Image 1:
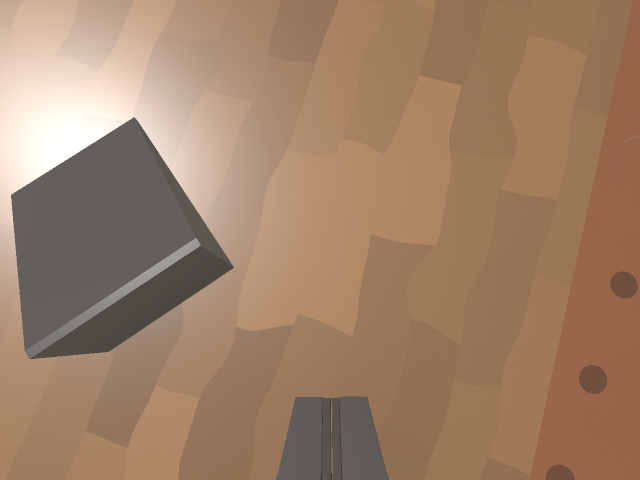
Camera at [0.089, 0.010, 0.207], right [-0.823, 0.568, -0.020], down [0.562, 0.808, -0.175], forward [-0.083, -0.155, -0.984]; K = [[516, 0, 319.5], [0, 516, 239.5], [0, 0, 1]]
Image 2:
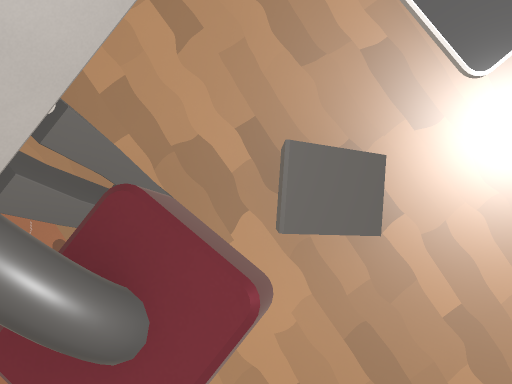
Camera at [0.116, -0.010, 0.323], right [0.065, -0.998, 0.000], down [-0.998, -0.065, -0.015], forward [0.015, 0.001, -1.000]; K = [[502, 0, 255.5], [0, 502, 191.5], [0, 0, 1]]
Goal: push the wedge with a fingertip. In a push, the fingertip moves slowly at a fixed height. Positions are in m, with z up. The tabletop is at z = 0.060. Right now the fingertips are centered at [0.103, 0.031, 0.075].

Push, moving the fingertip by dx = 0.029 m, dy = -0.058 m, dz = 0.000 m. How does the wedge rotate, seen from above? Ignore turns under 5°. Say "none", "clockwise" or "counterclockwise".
clockwise

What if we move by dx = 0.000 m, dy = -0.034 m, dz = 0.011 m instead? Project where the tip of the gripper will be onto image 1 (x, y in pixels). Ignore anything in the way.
[249, 321]

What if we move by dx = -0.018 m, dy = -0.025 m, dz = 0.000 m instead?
[332, 310]

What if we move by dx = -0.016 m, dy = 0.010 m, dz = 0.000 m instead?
[408, 434]
